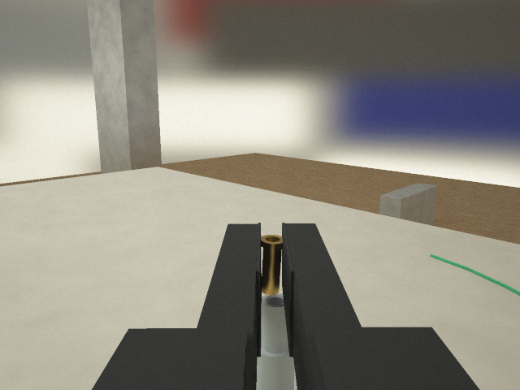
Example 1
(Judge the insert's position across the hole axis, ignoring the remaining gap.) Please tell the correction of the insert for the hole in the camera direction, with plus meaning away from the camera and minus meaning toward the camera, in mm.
+2 mm
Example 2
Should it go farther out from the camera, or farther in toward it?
Farther out from the camera, 2 mm.
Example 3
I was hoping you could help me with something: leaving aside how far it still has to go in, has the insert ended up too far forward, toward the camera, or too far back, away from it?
forward
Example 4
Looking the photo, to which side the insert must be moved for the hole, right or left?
Right
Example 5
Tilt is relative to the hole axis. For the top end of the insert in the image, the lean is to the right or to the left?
right
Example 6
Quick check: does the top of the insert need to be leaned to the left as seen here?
Yes.
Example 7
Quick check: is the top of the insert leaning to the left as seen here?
No.
